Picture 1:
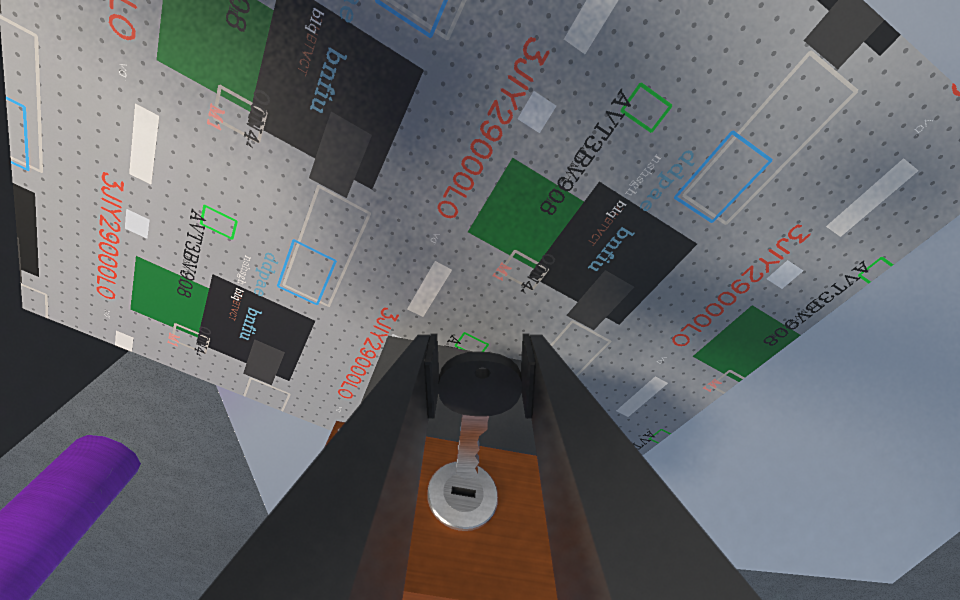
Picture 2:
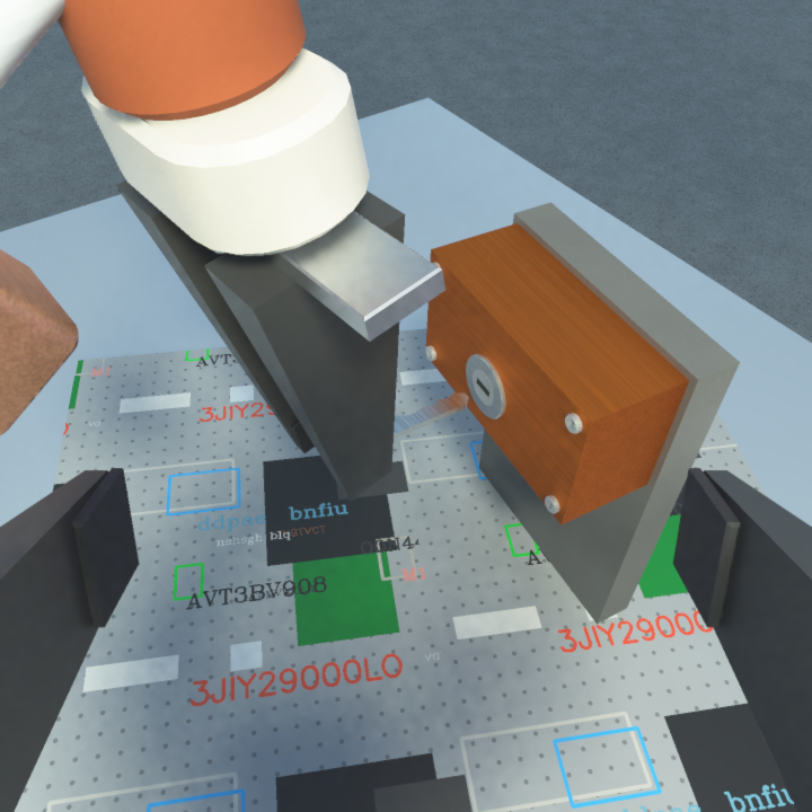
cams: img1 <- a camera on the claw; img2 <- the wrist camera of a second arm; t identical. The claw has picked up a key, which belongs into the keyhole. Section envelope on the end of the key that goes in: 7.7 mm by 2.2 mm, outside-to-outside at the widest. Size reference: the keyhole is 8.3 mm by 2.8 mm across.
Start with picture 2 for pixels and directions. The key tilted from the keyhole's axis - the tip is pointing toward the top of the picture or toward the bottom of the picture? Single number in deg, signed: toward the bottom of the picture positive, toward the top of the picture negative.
-1.4
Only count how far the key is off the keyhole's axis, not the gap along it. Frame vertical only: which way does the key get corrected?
Toward the top
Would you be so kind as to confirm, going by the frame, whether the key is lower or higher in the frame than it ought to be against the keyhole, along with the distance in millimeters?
Lower, 1.1 mm
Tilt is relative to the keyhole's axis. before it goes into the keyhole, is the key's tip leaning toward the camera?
no
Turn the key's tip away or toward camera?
toward
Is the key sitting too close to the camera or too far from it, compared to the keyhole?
Too far
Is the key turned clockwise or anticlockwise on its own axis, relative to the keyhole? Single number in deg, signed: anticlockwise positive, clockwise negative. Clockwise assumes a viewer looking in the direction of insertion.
+4.8
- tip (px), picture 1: [467, 475]
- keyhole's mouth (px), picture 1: [463, 492]
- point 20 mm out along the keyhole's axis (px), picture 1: [474, 455]
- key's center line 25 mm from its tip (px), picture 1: [473, 429]
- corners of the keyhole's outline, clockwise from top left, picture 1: [451, 486], [475, 490], [475, 498], [450, 493]
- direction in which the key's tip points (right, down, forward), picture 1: [-0.09, 0.79, 0.60]
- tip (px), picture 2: [466, 397]
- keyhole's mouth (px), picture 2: [483, 387]
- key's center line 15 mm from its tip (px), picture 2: [431, 411]
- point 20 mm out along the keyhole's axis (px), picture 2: [433, 406]
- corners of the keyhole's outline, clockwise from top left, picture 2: [477, 377], [489, 392], [488, 397], [476, 382]
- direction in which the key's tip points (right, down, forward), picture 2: [0.84, -0.34, 0.43]
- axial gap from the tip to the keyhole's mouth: 6.7 mm
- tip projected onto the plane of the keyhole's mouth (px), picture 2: [482, 390]
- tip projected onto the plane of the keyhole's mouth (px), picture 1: [463, 487]
